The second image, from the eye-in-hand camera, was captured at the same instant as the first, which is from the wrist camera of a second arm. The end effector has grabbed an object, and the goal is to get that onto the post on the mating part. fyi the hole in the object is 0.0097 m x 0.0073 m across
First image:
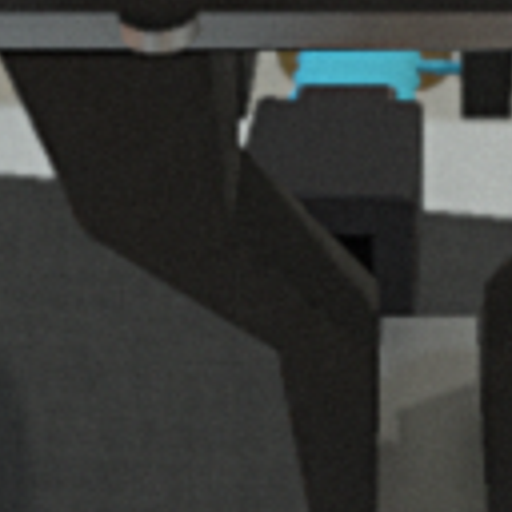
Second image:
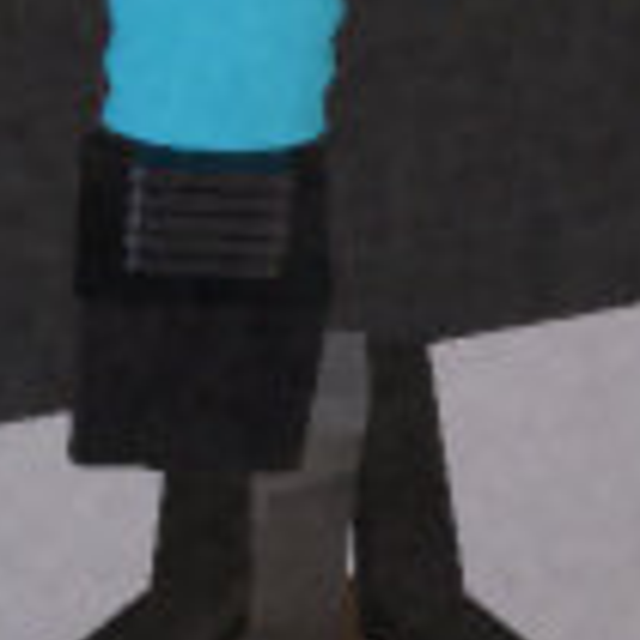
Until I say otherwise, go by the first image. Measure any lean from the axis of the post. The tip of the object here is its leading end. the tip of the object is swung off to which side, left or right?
left

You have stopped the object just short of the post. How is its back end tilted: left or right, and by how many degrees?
Right, 3°

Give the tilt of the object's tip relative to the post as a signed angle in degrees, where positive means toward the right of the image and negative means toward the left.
-3°

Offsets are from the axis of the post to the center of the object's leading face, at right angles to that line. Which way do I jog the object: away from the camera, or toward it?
away

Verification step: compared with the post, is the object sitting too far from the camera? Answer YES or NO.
NO

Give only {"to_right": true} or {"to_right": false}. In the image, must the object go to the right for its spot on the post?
{"to_right": true}

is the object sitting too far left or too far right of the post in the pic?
too far left

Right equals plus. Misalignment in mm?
-10.3 mm
